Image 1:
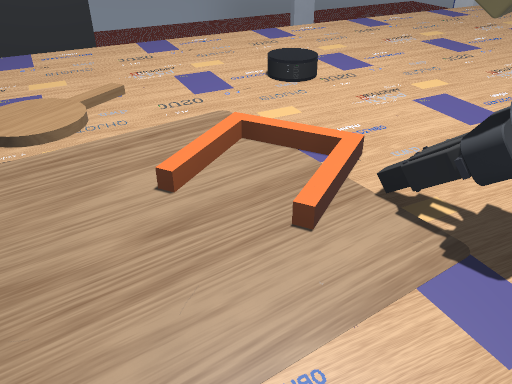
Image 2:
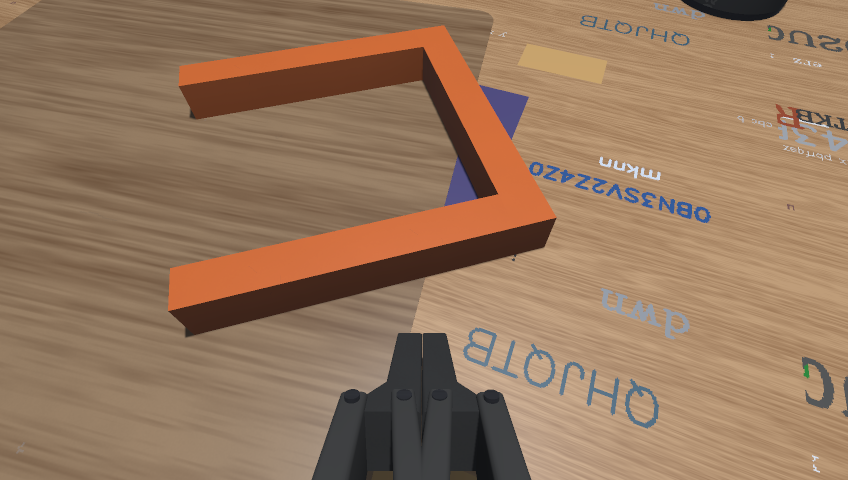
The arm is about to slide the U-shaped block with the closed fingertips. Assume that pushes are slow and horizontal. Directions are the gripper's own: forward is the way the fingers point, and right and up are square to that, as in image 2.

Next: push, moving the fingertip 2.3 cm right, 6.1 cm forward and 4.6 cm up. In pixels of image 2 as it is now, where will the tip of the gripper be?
(470, 204)

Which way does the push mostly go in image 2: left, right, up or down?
up

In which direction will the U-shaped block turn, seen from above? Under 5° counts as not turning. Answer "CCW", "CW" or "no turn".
CCW

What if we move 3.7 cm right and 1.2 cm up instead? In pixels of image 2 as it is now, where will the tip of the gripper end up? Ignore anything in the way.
(519, 331)

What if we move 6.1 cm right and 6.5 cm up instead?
(603, 193)

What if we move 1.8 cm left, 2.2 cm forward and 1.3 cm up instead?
(379, 301)

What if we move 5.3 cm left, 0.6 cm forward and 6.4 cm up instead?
(270, 189)

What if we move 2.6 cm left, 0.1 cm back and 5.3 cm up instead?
(347, 226)
